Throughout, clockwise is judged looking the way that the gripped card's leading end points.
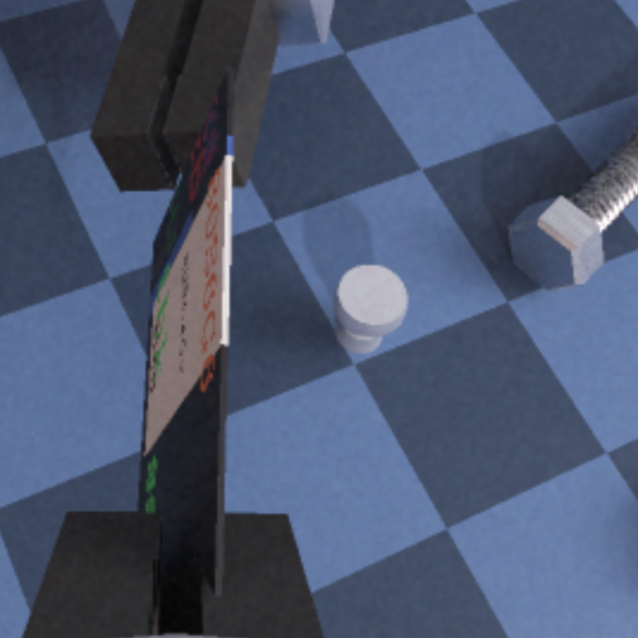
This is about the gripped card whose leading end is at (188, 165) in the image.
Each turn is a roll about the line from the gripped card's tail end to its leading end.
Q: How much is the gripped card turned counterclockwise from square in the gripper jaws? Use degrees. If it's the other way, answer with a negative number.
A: -13
